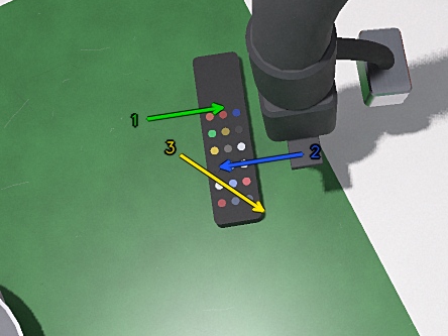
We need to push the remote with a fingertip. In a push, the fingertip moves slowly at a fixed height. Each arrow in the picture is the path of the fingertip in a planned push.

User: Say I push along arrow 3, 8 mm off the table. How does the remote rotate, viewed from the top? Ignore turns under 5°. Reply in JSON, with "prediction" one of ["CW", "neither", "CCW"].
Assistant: {"prediction": "CCW"}
